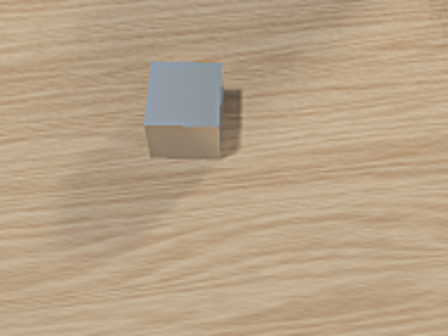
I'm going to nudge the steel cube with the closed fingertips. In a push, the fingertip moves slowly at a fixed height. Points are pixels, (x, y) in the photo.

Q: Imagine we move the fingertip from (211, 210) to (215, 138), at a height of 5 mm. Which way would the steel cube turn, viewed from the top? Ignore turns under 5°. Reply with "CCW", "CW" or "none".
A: CCW
